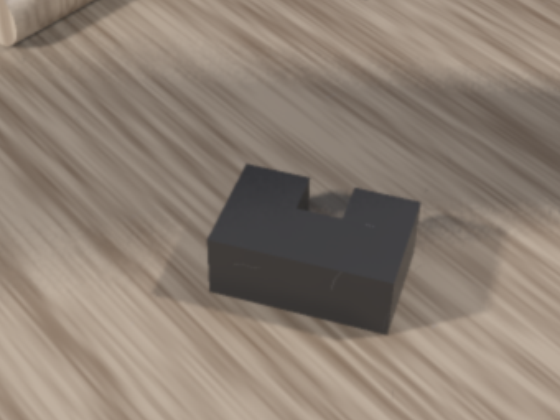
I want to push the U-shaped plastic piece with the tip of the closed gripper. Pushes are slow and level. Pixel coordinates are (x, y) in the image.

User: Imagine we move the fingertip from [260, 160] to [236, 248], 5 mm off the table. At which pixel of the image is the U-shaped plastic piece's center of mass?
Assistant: [313, 249]

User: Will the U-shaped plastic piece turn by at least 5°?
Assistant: Yes
